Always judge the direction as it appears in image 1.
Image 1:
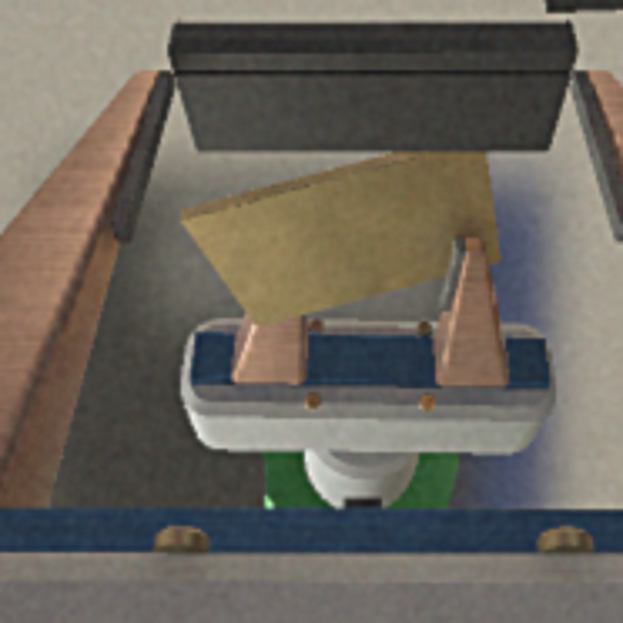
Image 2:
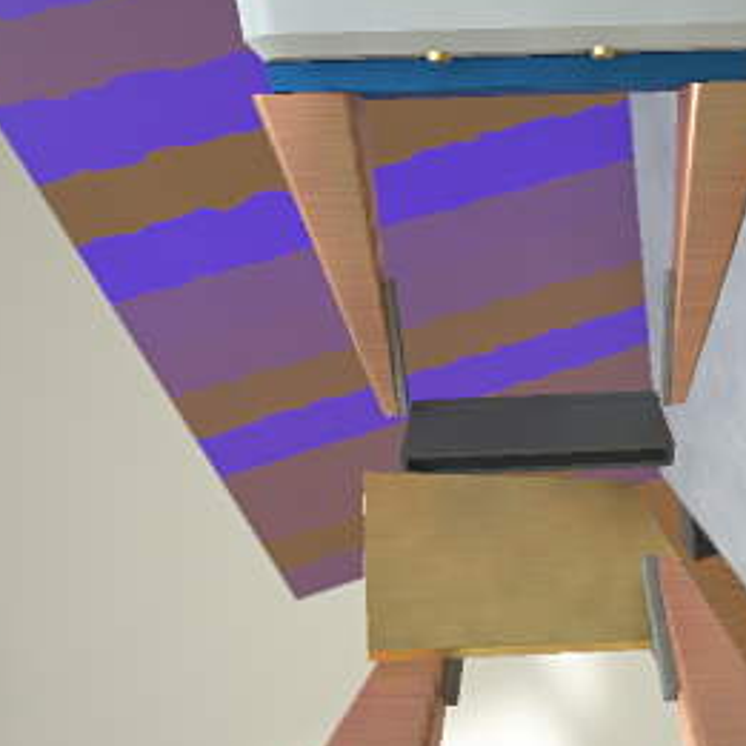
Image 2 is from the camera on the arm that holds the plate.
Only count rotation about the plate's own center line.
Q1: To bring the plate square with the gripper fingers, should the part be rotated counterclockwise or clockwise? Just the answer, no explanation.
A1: clockwise
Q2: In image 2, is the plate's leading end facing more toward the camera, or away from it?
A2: away
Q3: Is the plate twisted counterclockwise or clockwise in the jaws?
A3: counterclockwise
